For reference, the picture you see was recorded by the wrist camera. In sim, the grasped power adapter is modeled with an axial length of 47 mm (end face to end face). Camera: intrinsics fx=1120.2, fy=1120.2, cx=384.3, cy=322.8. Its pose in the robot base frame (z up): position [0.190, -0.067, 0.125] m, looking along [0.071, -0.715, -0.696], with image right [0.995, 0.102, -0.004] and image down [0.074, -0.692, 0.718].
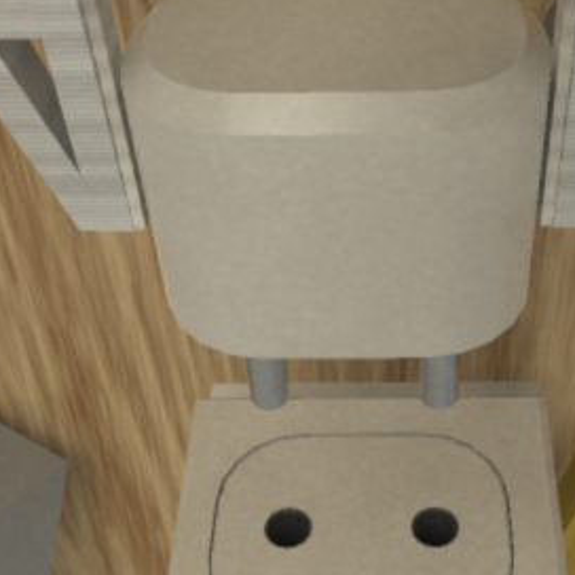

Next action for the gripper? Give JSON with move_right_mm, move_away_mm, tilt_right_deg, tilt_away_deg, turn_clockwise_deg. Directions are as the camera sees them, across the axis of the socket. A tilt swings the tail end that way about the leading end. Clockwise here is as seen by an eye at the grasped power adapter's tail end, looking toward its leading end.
{"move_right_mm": 0.0, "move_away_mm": 0.0, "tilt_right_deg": 0, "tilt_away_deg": 0, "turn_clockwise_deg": 0}
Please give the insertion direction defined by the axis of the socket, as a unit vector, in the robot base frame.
[0.12, -0.99, 0.00]
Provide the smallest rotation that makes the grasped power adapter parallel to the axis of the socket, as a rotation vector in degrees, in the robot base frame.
[0, 0, 0]
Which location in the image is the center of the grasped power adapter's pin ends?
[354, 397]
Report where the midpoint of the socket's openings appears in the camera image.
[361, 527]
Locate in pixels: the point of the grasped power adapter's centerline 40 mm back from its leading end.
[339, 100]
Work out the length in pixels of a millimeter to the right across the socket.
7.7
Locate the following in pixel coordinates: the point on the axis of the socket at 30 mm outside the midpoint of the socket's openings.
[353, 373]
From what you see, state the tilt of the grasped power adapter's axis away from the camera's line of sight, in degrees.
40 deg
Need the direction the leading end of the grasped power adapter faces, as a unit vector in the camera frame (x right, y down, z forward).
[0.01, 0.70, 0.72]
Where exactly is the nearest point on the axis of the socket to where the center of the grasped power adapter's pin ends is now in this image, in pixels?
[354, 397]
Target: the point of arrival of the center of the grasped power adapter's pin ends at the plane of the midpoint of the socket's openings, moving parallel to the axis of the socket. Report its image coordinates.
[361, 527]
